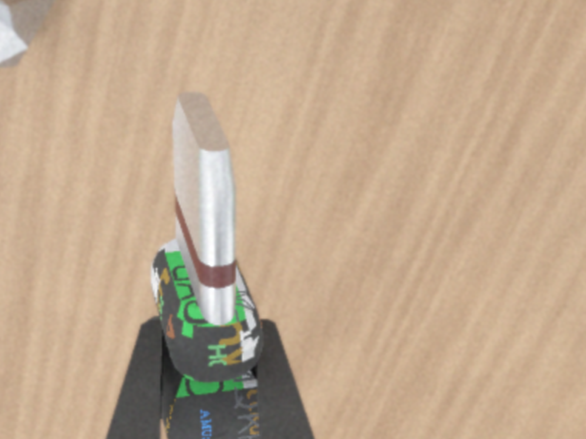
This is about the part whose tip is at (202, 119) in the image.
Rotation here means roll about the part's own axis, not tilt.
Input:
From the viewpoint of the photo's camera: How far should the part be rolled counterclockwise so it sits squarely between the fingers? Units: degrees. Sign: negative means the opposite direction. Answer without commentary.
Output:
-11
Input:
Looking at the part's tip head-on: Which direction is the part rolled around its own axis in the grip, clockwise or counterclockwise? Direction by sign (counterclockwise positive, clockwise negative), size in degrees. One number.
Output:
11
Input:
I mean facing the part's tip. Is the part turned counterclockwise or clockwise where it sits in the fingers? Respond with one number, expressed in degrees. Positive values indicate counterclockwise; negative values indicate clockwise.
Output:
11
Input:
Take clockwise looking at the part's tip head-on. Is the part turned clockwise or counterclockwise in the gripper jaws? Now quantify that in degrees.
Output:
counterclockwise, 11°
